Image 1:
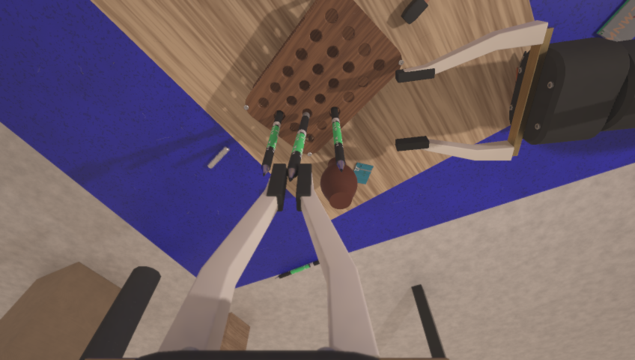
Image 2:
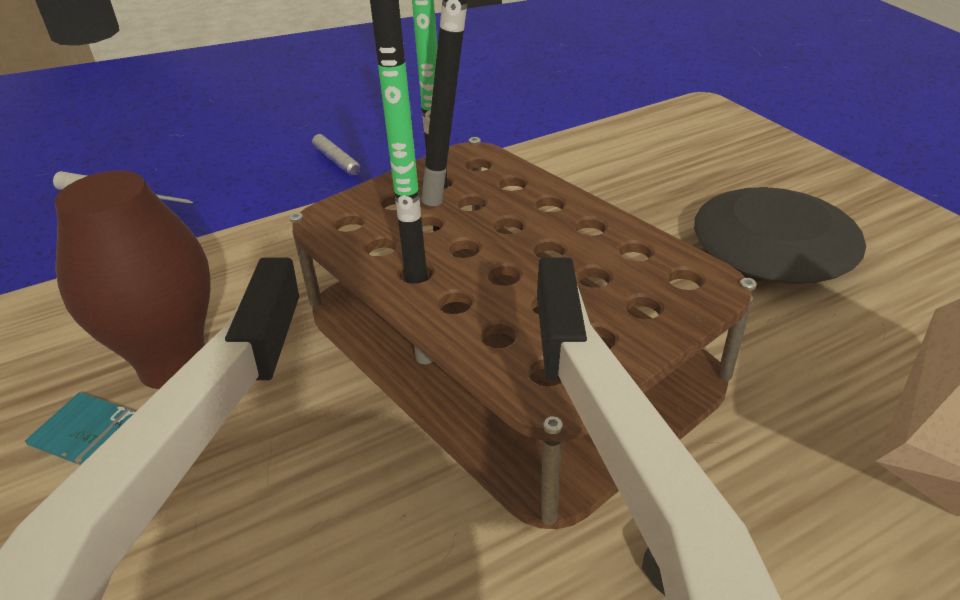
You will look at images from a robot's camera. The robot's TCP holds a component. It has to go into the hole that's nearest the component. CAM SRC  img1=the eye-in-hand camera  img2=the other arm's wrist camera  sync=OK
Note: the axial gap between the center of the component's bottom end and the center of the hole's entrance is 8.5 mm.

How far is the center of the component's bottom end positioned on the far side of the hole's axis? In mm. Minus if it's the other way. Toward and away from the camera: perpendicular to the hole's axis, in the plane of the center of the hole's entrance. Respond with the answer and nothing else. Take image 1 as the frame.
-1.9
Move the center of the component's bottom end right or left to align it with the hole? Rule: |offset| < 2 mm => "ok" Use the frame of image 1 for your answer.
ok
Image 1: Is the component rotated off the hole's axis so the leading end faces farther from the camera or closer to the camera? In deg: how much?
10 degrees farther
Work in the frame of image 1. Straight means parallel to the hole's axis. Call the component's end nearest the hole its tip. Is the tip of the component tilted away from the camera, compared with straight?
Yes
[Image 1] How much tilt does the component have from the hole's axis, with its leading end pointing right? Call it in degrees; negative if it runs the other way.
2
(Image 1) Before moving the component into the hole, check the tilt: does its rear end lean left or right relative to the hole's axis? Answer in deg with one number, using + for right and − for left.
-2
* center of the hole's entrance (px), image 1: (306, 113)
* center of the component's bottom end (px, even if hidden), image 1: (306, 115)
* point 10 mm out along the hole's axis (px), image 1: (306, 117)
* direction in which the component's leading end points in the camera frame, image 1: [0.03, -0.45, 0.89]
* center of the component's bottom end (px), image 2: (431, 202)
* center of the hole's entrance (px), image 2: (427, 223)
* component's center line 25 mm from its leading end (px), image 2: (438, 138)
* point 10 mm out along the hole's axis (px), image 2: (425, 199)
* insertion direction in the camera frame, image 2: [0.04, 0.77, 0.64]
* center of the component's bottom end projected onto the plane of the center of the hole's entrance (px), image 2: (433, 222)
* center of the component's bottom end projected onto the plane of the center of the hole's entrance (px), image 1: (306, 112)
